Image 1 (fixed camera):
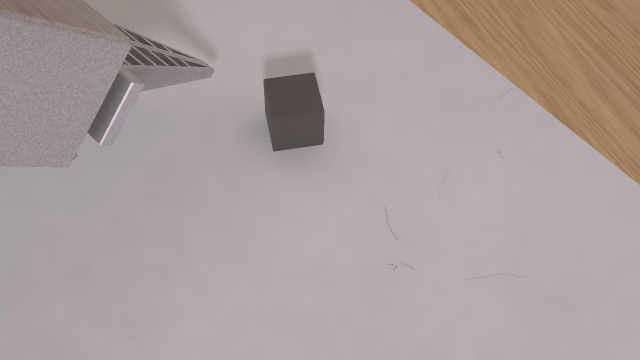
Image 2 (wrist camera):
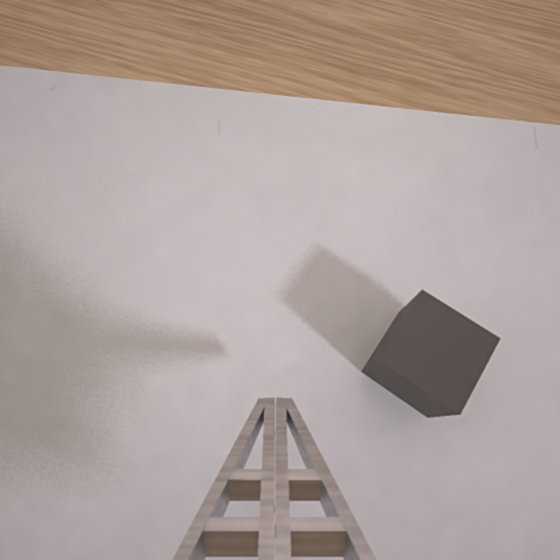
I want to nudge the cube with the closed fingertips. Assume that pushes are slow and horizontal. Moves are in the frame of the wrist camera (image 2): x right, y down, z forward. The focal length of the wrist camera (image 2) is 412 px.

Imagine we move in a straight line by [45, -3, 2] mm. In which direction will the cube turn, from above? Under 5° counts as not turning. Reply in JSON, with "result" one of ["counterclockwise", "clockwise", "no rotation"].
{"result": "counterclockwise"}

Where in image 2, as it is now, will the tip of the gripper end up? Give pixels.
[453, 390]

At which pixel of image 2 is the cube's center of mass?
[425, 356]

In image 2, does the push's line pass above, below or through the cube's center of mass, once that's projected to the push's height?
Below it
